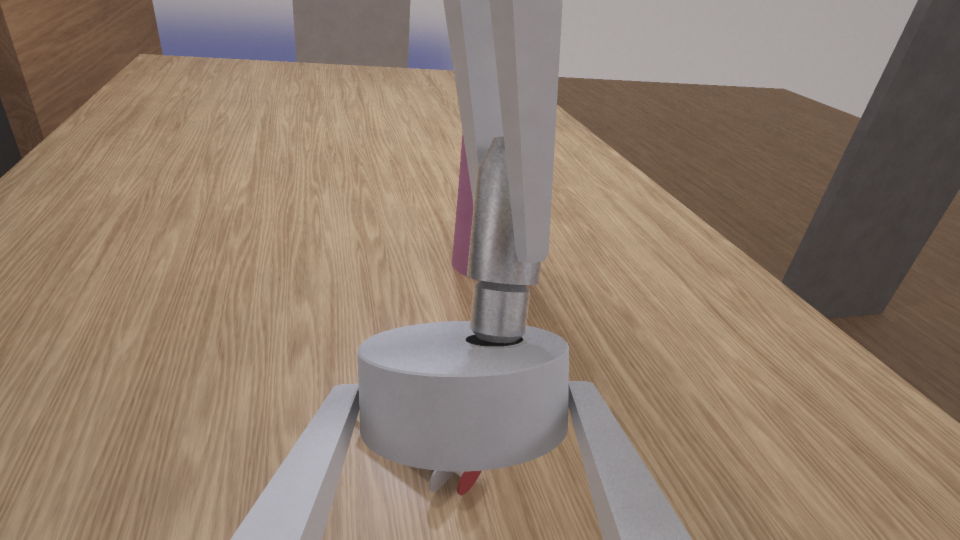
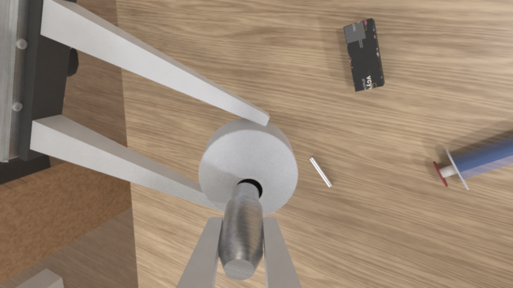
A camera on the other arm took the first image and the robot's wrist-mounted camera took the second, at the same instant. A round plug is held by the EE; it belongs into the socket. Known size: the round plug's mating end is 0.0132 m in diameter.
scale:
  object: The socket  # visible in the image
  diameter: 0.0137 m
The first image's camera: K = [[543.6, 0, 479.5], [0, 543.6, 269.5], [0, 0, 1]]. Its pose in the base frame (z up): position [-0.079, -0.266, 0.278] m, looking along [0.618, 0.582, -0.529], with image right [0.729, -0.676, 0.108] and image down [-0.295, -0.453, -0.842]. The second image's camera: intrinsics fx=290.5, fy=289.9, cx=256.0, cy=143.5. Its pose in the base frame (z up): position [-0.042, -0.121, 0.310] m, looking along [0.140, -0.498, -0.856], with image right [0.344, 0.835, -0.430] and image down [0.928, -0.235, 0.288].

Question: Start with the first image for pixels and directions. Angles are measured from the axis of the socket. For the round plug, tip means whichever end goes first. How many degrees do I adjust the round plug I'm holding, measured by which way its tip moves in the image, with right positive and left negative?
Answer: 6°
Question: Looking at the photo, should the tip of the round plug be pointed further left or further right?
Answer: It should be pointed further right.
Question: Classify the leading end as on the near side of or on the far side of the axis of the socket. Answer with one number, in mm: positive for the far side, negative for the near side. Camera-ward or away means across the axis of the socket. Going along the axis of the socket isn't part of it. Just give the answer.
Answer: -1.5
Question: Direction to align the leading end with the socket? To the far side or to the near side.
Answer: Far side
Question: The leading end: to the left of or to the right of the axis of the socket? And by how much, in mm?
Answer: Right, 0.6 mm
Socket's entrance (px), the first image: [494, 339]
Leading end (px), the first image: [496, 338]
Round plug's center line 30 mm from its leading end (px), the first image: [510, 209]
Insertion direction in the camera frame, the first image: [0.01, 0.99, 0.12]
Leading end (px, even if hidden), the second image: [245, 191]
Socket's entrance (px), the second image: [248, 190]
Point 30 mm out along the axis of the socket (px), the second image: [247, 229]
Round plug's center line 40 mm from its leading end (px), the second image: [240, 257]
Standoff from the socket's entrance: 0.7 mm
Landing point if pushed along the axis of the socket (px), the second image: [245, 190]
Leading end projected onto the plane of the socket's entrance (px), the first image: [496, 340]
